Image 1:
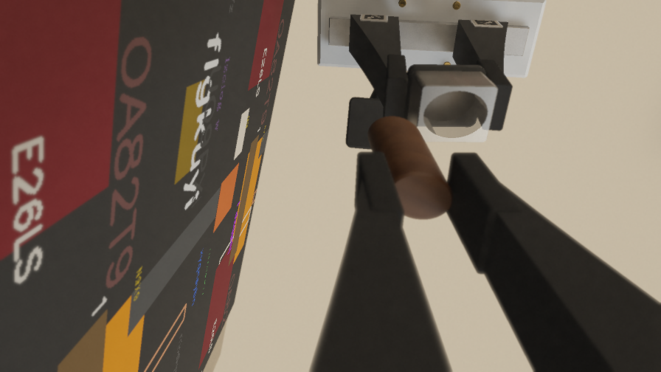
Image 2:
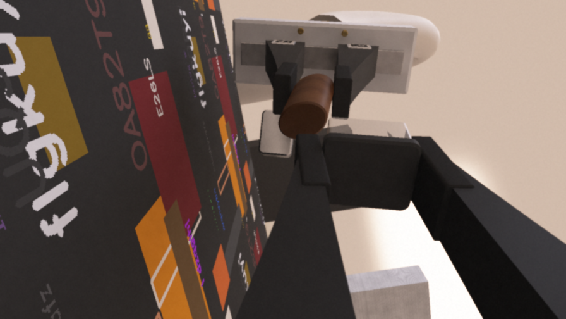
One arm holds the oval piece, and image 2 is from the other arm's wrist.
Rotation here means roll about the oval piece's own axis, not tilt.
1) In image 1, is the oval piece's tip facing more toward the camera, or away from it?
Away
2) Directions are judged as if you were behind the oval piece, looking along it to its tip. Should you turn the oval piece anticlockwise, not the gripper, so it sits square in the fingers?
Yes
